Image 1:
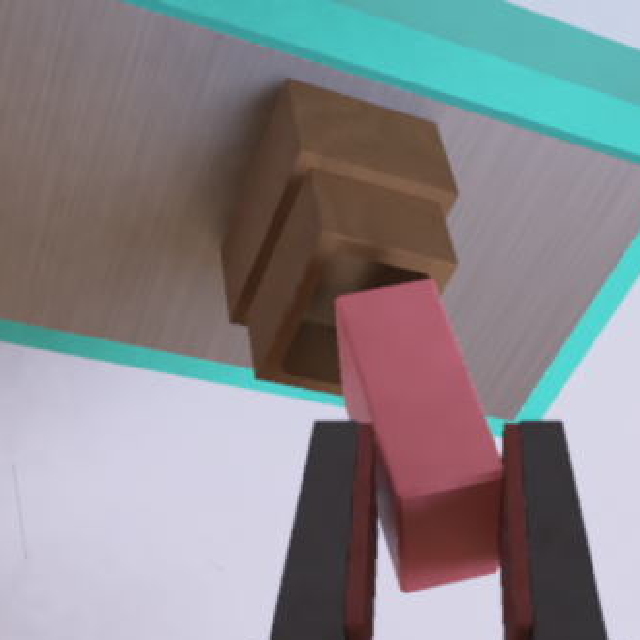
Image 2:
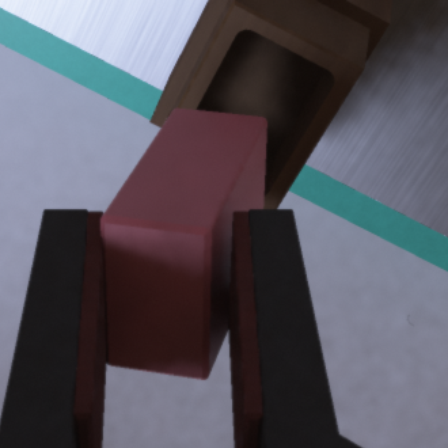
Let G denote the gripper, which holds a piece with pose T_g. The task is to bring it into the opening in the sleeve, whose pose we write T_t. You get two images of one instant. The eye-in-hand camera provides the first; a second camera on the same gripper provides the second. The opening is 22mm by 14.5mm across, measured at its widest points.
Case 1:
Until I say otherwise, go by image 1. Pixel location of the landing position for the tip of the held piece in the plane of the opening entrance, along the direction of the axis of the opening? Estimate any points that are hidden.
(375, 294)

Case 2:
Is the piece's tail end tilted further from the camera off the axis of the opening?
yes

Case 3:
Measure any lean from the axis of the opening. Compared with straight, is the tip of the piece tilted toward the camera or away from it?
The tip is tilted 3.5° toward the camera.

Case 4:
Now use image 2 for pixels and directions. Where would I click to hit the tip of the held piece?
(219, 180)

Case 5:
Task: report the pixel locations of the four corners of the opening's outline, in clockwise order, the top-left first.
(241, 24), (339, 76), (262, 201), (171, 155)

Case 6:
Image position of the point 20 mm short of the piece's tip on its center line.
(181, 252)

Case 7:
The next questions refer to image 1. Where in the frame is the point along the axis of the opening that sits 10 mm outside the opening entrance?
(364, 376)

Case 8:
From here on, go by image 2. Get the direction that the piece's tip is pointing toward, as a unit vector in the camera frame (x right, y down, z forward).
[0.26, -0.52, 0.81]

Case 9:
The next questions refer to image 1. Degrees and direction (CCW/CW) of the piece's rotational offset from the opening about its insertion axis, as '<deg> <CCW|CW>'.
25.7 CCW

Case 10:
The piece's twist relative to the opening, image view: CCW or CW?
CCW

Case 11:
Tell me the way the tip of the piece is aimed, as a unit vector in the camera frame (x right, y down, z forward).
[-0.26, -0.79, 0.56]

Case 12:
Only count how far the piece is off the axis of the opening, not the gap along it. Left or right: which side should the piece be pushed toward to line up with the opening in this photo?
left

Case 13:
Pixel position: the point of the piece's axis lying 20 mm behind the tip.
(425, 459)

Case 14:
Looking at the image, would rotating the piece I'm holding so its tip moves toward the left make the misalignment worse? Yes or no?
Yes

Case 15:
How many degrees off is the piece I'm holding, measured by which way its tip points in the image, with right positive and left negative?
-4.3°

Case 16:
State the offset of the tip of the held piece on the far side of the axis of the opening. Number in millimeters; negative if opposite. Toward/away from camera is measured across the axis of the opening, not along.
-5

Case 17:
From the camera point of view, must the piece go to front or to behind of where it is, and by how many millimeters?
To behind, 5 mm

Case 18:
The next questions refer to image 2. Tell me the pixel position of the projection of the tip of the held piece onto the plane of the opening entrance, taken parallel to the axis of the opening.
(228, 148)

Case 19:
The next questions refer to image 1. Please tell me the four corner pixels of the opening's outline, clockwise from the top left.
(333, 250), (435, 275), (372, 391), (276, 372)

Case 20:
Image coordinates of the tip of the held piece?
(386, 341)

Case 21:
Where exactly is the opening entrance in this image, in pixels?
(354, 325)

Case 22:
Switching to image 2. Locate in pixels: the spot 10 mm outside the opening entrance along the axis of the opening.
(242, 151)

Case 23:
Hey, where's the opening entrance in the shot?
(252, 117)

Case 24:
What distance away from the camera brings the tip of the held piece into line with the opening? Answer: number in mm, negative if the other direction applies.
-6

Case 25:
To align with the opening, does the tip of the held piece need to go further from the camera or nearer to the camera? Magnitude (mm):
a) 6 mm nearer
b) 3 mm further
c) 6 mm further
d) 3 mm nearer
a
